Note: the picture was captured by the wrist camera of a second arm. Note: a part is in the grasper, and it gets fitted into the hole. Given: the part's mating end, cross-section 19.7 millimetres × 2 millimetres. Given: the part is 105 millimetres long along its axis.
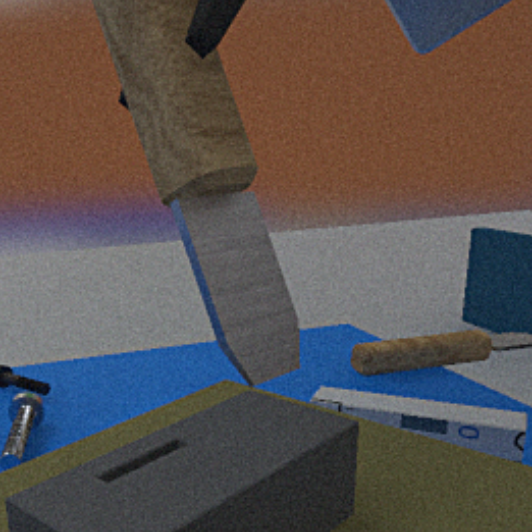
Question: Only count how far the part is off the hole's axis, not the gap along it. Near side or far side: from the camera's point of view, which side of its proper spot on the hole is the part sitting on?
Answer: Near side

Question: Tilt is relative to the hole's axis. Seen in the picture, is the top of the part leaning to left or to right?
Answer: left

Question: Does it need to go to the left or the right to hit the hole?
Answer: left

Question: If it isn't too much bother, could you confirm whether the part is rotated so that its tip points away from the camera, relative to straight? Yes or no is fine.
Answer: No
